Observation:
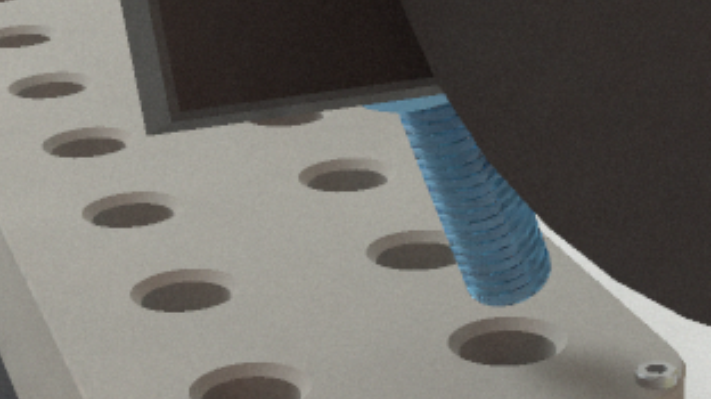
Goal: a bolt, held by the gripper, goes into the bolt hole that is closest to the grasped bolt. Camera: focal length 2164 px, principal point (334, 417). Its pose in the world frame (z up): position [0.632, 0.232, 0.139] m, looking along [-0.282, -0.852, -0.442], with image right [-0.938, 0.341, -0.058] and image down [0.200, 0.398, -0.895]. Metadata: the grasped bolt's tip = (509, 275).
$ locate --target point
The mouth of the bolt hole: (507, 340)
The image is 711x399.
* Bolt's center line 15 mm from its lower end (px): (473, 179)
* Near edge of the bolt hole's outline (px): (507, 361)
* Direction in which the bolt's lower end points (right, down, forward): [0.31, 0.62, 0.72]
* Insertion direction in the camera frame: [0.06, 0.90, 0.44]
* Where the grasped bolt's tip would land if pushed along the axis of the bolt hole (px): (510, 343)

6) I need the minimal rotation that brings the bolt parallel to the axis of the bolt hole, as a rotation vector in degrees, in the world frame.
[15, -22, 0]

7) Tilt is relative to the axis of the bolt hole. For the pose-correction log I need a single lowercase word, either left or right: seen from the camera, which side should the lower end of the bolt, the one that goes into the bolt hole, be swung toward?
left

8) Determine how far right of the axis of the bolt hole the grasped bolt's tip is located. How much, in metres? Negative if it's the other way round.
+0.0004

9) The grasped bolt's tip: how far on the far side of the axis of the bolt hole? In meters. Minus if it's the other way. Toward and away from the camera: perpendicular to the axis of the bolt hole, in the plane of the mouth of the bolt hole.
-0.0008

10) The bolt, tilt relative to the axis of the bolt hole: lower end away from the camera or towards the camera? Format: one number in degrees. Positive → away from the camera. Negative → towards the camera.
+23

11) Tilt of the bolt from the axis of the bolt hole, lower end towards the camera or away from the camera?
Away

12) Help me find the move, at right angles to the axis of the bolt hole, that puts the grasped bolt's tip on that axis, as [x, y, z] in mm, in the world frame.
[0.0, -0.9, 0.0]

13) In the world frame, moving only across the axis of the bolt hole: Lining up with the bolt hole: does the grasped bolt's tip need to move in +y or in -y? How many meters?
0.0009 m -y
